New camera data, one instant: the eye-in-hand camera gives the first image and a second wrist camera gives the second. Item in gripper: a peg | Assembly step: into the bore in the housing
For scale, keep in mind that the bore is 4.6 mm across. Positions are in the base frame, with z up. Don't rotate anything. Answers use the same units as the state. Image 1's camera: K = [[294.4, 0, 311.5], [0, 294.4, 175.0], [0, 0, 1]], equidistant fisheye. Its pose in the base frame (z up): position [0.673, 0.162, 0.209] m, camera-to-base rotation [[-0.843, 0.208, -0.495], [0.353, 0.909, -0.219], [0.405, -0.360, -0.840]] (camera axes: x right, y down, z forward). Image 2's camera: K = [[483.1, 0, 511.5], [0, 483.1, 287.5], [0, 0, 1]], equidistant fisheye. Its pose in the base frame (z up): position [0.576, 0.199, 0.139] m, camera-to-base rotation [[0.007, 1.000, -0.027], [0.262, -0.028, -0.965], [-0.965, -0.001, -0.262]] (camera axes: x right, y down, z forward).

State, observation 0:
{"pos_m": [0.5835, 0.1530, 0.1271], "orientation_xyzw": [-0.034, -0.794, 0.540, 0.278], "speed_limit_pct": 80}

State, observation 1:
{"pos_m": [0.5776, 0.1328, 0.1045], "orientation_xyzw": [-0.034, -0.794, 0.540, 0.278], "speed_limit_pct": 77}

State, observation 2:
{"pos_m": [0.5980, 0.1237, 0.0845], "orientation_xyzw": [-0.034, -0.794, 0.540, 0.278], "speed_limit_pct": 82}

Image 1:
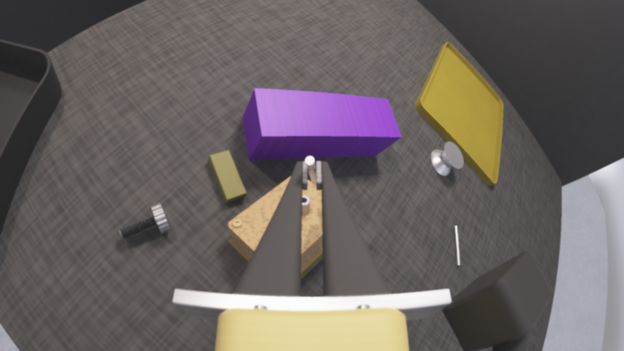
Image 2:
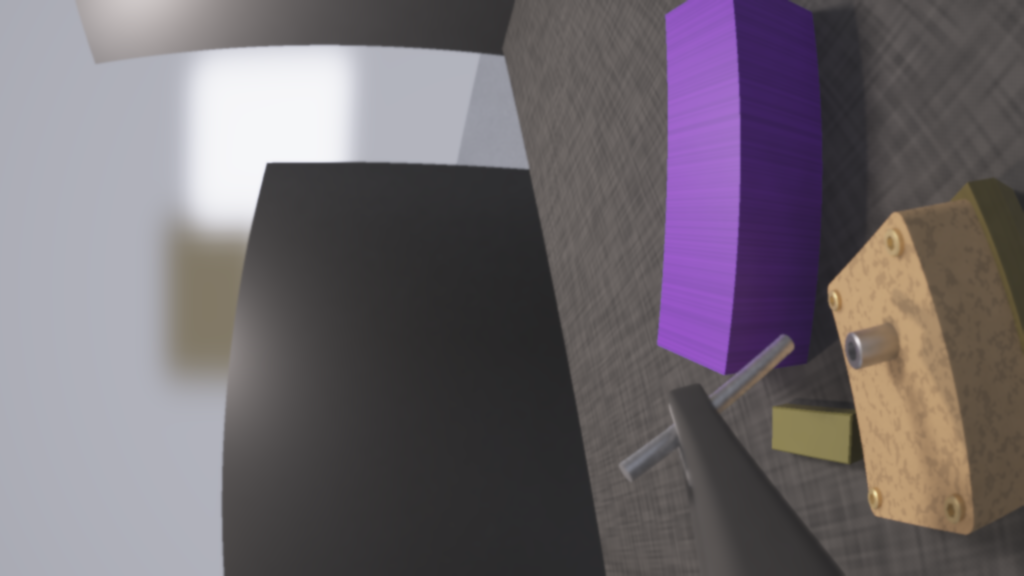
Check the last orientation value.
[-0.034, -0.794, 0.540, 0.278]
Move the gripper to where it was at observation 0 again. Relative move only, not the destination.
[-0.0145, 0.0293, 0.0426]
